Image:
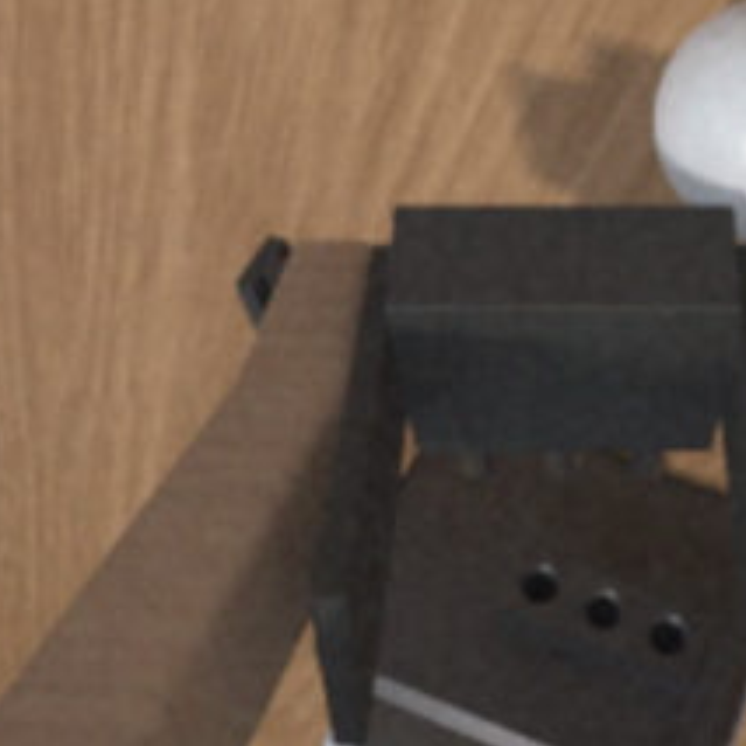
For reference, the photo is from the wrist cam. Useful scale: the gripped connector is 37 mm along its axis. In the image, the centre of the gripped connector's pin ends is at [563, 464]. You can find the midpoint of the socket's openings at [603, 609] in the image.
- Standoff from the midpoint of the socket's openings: 38 mm
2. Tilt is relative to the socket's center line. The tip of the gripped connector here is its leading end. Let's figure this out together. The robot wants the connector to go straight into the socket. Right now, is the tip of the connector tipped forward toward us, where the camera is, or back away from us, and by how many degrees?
Back away from us, 5 degrees.
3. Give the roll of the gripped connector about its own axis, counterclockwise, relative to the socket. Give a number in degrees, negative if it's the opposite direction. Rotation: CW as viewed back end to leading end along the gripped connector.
23
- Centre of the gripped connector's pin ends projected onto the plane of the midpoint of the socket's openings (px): [562, 623]
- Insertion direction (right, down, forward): [0.00, 0.63, 0.78]
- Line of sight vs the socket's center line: 23°
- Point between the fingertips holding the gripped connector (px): [563, 311]
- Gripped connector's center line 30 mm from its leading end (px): [563, 303]
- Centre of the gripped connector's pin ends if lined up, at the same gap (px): [613, 448]
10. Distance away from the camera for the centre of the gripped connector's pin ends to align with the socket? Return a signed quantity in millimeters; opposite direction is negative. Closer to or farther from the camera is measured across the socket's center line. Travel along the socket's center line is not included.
2
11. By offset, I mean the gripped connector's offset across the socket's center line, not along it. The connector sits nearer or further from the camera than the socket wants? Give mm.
Nearer, 2 mm.
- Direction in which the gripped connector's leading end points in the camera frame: [0.00, 0.55, 0.83]
